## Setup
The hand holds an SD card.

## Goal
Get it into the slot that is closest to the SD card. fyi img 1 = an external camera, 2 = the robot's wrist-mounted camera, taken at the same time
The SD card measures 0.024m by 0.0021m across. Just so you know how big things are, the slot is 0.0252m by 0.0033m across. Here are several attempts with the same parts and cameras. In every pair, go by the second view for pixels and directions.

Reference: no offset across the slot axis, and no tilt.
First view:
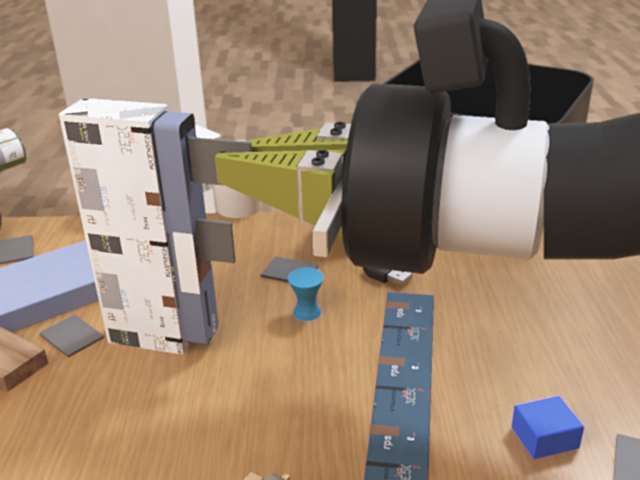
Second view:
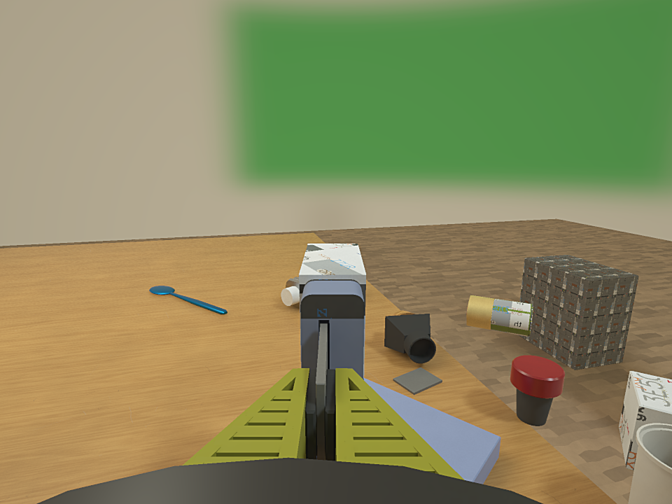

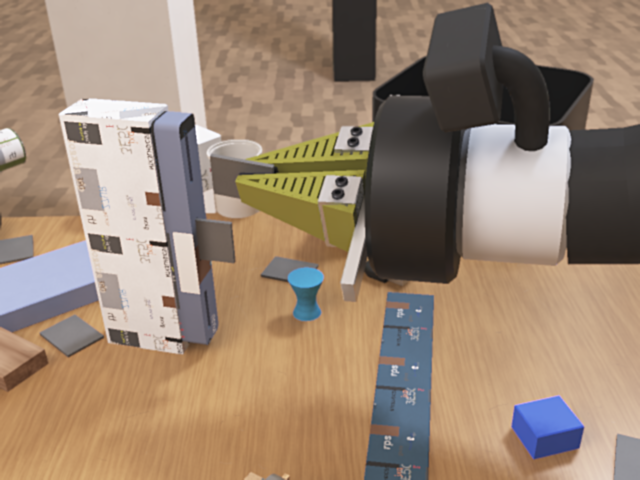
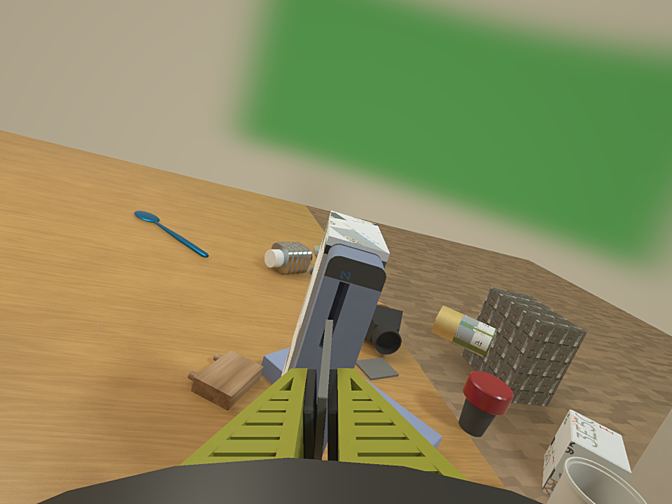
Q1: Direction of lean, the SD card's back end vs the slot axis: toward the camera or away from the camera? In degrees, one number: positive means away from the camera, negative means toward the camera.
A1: 6
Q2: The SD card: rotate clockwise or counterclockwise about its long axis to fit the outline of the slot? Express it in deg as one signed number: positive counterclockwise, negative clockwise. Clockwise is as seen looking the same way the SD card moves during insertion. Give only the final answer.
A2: -12
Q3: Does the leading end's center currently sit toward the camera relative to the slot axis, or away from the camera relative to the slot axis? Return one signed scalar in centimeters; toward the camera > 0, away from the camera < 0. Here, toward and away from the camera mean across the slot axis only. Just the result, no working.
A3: -0.66
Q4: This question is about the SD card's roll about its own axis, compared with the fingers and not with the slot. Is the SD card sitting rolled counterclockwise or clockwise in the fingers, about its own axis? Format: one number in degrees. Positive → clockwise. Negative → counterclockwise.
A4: 4
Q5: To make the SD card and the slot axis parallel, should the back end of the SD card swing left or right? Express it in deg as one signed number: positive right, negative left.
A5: 1
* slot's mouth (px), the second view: x=333, y=317

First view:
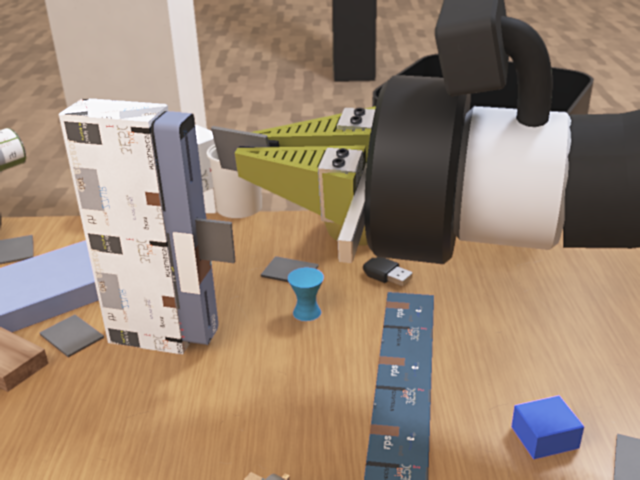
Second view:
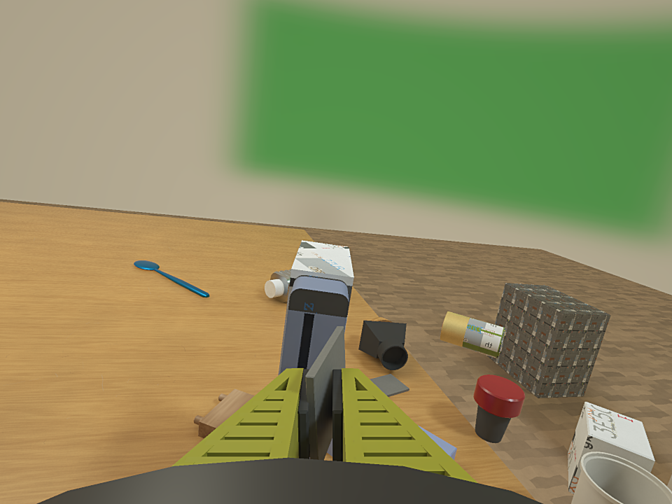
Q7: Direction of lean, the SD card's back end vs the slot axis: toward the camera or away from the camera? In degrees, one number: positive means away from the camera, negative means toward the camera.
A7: -3
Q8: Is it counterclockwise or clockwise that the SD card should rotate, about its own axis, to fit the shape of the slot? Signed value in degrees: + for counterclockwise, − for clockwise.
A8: -11
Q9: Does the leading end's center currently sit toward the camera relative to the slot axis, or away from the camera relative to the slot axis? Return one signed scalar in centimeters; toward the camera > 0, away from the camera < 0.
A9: 0.11
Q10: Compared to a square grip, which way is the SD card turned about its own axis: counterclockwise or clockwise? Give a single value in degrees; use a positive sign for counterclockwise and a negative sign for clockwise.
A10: 2
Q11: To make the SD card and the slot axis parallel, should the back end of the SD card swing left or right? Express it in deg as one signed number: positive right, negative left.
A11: 14
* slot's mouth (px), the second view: x=304, y=348

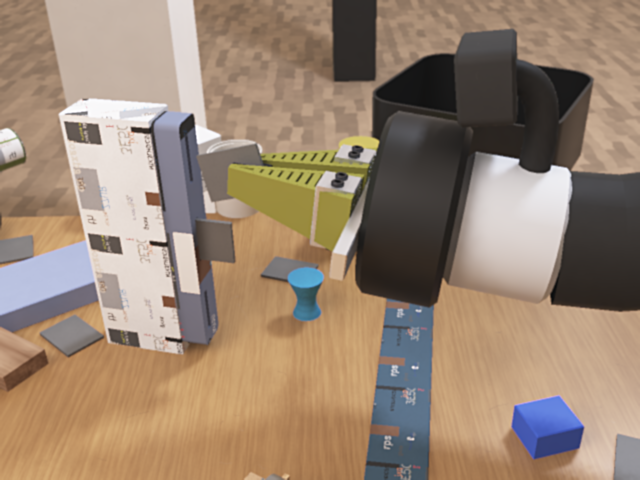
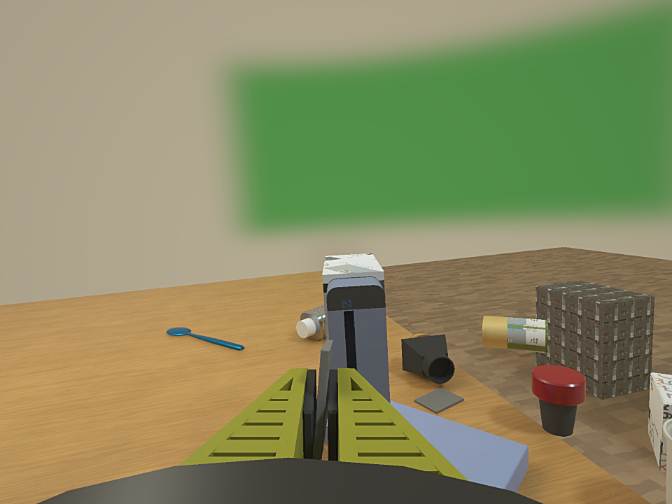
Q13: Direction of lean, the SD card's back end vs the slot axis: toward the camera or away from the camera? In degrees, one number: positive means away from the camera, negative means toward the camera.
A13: -16
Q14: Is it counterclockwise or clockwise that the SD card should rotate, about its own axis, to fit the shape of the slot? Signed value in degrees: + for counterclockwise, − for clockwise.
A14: 8
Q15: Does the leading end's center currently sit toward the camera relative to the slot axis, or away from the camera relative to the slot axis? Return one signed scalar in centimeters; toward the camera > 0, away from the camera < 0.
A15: -0.60
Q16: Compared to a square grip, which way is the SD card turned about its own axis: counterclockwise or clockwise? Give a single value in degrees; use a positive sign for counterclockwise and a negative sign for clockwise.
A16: -4
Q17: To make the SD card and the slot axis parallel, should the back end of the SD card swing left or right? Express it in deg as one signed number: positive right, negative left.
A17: 1
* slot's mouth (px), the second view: x=350, y=347

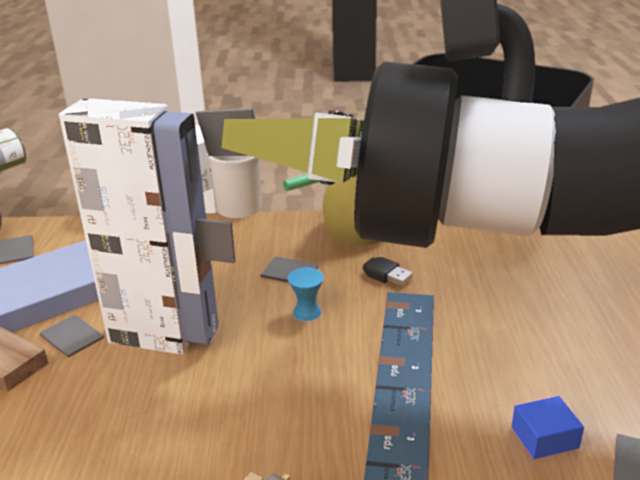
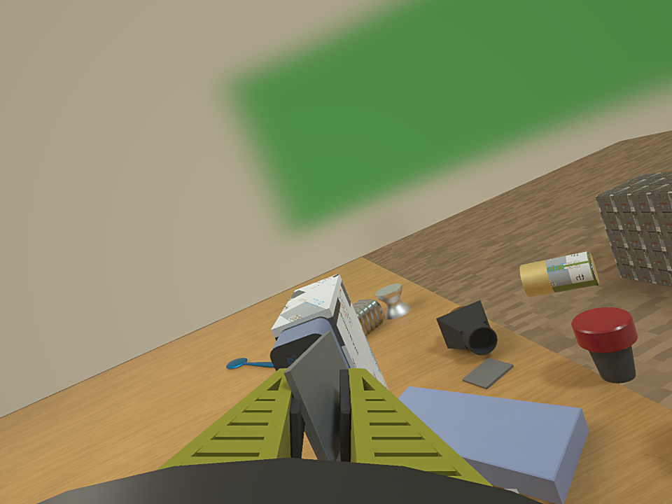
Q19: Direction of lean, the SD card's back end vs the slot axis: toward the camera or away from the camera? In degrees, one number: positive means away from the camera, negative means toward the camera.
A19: -4
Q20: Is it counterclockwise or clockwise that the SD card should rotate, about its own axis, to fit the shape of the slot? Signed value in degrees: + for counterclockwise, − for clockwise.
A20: -3
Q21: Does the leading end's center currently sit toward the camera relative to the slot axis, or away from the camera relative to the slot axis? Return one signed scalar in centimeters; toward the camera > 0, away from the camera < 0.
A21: 1.43
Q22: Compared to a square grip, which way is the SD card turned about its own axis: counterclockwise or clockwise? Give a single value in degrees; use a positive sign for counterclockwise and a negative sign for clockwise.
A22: 24
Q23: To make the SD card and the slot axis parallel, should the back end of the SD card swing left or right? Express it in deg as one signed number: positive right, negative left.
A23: 12
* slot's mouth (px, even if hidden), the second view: x=312, y=400
